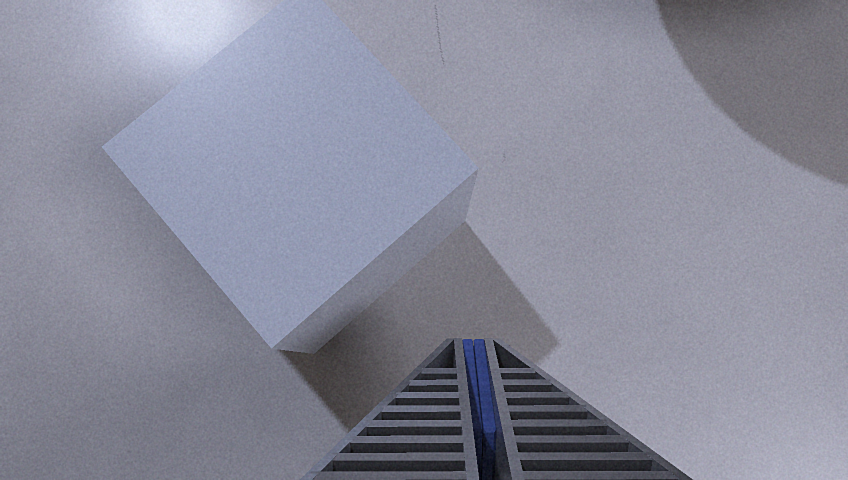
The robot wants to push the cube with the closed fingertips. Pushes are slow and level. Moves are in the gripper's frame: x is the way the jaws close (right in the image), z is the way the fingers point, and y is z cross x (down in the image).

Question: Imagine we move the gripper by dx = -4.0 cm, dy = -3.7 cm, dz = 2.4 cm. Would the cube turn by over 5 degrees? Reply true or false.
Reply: false
